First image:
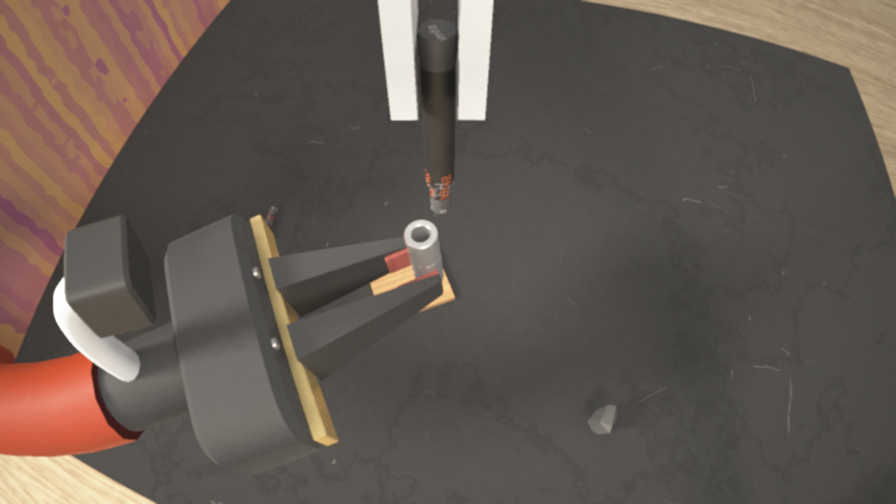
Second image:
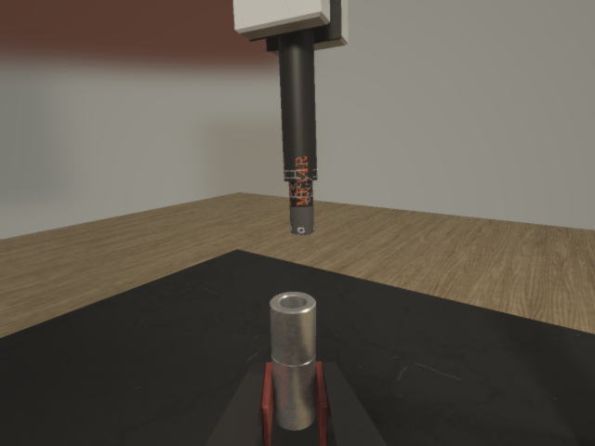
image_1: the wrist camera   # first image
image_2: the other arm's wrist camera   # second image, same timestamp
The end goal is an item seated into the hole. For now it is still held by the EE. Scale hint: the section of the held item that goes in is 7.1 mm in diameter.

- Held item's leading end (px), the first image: (440, 206)
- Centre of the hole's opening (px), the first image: (420, 233)
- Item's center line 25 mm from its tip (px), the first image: (439, 160)
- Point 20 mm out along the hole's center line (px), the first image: (414, 205)
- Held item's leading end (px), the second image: (302, 232)
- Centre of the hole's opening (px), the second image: (292, 301)
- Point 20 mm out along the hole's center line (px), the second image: (291, 234)
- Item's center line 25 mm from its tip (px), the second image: (299, 147)
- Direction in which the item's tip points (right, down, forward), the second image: [0.04, 0.98, 0.18]
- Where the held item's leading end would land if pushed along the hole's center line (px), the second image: (302, 288)
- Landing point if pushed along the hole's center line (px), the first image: (443, 231)
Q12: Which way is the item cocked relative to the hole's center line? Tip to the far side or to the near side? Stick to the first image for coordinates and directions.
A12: Near side
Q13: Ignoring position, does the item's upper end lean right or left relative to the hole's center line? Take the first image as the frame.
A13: Right
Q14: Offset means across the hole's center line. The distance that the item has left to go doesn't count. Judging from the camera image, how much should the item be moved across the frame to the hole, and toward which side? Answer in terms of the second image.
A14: 3.1 mm toward the left
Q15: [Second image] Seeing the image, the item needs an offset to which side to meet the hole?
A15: The left
